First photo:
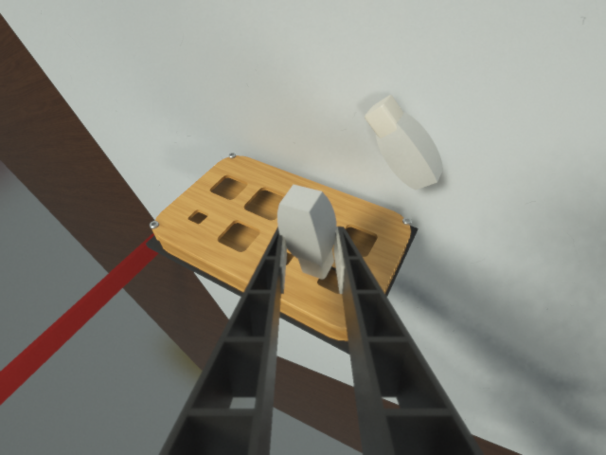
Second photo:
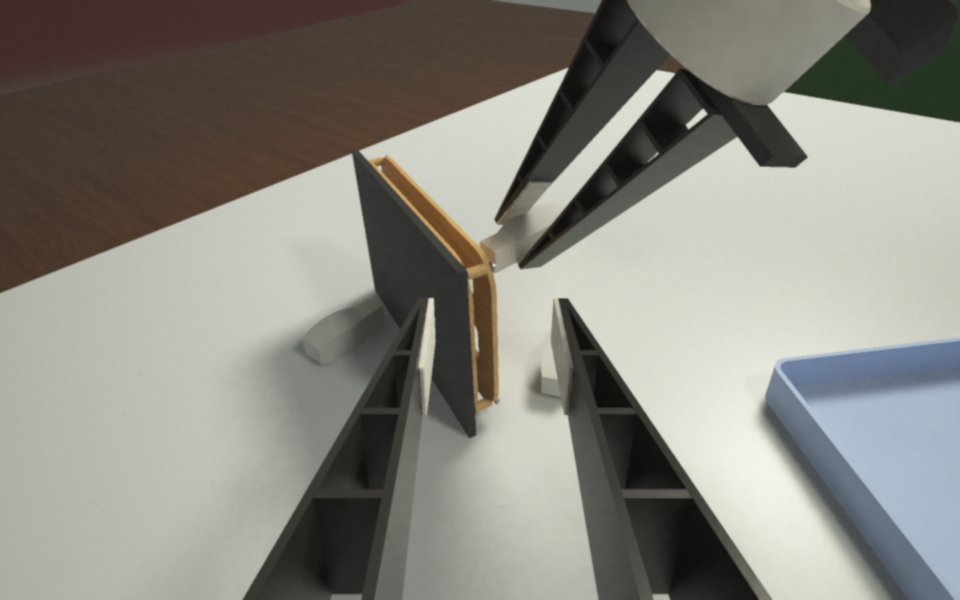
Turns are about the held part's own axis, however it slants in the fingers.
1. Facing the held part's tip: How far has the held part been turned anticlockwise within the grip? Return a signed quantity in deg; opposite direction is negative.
28
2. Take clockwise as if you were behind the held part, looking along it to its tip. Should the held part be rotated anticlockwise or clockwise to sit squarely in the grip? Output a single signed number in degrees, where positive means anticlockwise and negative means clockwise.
28
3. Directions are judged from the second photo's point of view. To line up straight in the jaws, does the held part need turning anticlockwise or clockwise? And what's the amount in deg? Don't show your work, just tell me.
clockwise, 28 degrees
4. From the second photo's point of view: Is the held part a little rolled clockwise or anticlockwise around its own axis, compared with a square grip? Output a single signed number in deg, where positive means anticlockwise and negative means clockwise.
28
